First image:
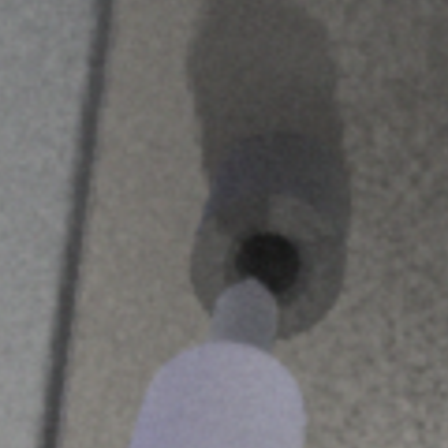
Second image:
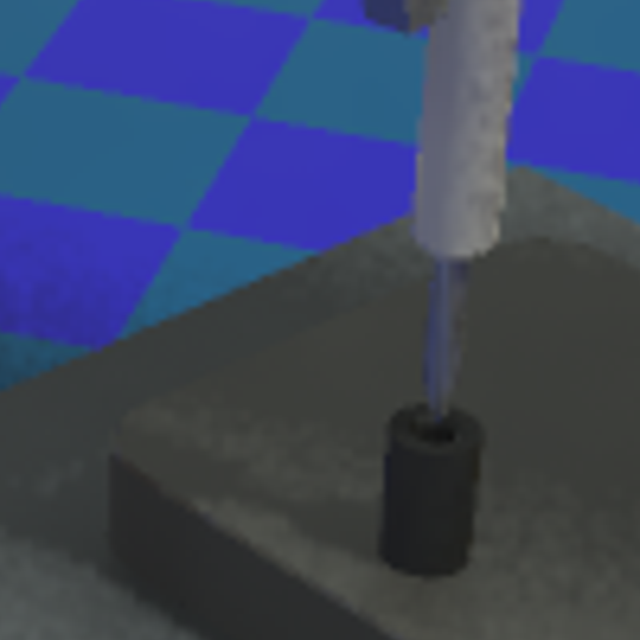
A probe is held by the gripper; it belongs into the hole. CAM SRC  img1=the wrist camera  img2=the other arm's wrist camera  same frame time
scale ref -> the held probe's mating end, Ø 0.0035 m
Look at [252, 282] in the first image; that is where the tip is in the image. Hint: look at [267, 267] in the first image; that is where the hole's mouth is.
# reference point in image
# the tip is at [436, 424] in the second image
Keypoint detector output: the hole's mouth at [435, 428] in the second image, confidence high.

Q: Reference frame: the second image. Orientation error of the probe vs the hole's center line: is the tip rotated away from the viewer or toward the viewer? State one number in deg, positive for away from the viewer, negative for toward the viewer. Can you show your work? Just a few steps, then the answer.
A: If it were straight, the probe would be seen about 58° from end-on
It's seen about 58° from end-on
Its back end leans 58 - 58 = 0°
Final answer: 0

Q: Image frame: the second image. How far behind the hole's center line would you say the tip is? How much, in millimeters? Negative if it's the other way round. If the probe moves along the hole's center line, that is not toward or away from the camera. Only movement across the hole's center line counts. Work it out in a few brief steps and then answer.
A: The second image: tip at [436, 424], hole at [435, 428]
The first image: tip at [252, 282], hole at [267, 267]
Let g be the gap along the axis, d the offset away from the second image's camera, and s the offset to the right in the second image
s ≈ 0.0 mm
In the second image it looks 0.4 mm out along the axis: 0.85 g + 0.53 d = 0.4
In the first image it looks 1.0 mm out along the axis: 0.32 g - 0.65 d + 0.69 s = 1.0
Solving: g = 1.1 mm, d = -1.0 mm
Final answer: -1.0
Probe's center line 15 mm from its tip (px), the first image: [232, 379]
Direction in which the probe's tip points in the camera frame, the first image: [-0.06, -0.20, 0.98]
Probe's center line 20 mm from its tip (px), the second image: [454, 235]
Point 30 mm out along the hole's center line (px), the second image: [462, 143]
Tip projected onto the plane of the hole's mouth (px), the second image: [435, 434]
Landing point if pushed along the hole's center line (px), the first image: [253, 276]

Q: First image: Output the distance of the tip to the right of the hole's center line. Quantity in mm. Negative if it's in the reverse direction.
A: -0.7
